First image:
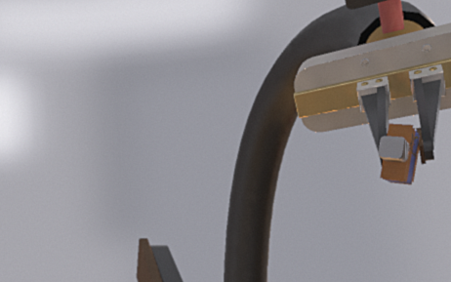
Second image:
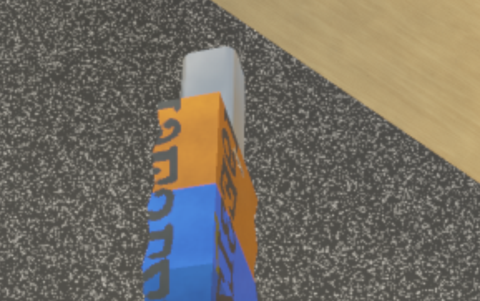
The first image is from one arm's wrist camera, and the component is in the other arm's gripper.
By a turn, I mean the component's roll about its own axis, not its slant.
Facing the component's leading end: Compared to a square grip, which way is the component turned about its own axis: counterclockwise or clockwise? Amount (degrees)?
16° clockwise
